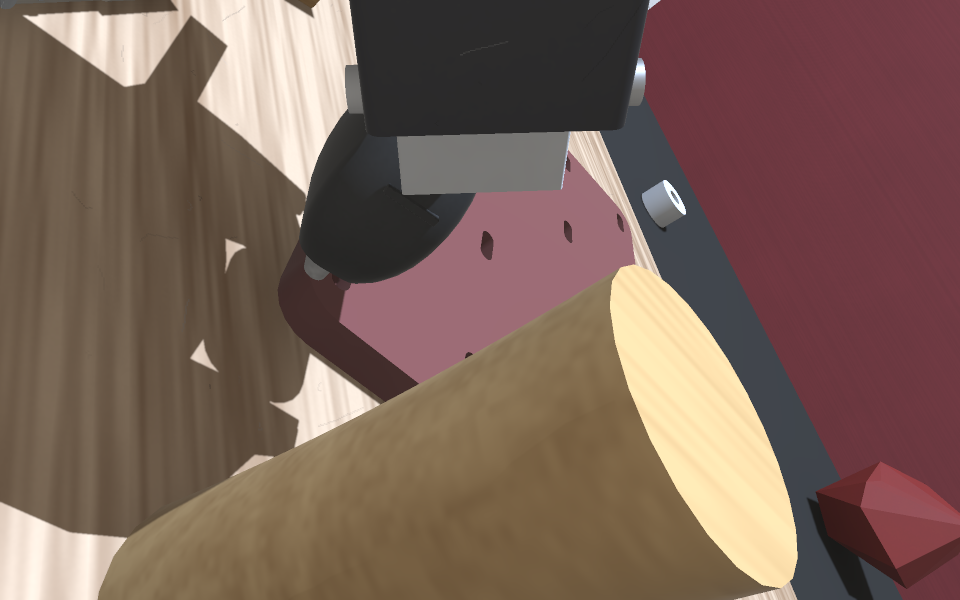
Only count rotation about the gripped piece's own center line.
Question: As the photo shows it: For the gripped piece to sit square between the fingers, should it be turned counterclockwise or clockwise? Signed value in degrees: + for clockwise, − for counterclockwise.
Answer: 0
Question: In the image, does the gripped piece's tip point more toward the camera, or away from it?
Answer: away
